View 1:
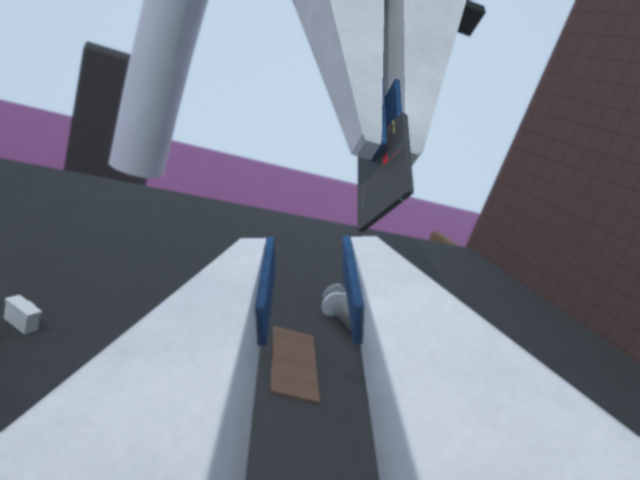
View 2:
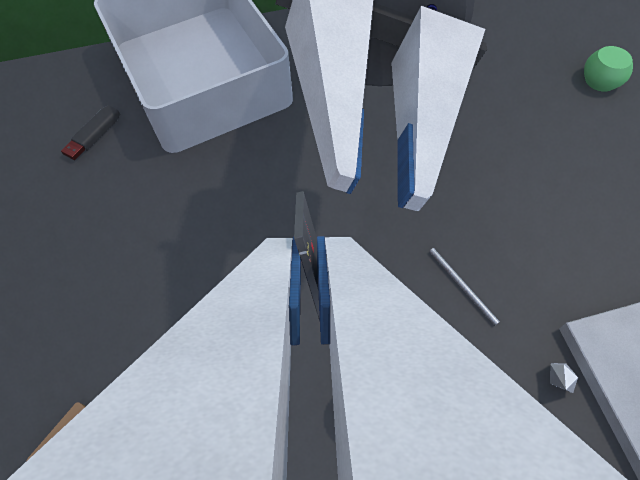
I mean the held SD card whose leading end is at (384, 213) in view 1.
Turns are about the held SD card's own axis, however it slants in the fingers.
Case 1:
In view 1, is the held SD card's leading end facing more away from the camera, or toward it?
Toward

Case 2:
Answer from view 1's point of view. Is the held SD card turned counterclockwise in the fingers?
No

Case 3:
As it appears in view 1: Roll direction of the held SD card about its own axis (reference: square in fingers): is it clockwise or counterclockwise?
Clockwise

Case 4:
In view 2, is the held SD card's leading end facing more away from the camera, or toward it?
Away

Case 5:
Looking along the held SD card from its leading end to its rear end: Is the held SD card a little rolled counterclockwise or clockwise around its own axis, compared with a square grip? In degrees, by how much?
Clockwise, 14 degrees

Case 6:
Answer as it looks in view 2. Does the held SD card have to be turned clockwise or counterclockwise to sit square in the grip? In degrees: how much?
Clockwise, 14 degrees
